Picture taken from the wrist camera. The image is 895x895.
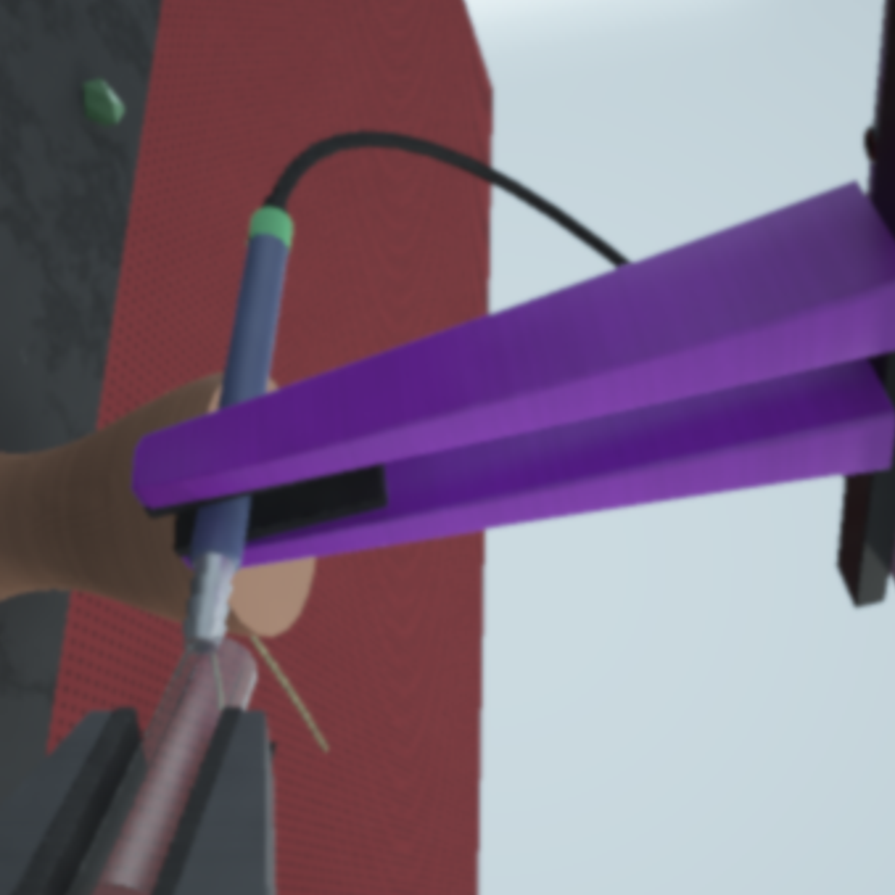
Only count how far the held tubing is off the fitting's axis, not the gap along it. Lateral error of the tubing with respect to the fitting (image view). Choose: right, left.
Right
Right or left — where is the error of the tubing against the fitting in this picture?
Right
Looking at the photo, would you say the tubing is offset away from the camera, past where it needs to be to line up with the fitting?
Yes
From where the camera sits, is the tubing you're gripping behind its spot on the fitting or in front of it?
Behind
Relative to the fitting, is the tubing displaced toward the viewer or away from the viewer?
Away from the viewer
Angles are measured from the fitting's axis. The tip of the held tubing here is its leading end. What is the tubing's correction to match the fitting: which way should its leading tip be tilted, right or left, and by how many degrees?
Left, 8 degrees
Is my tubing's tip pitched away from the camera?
Yes.
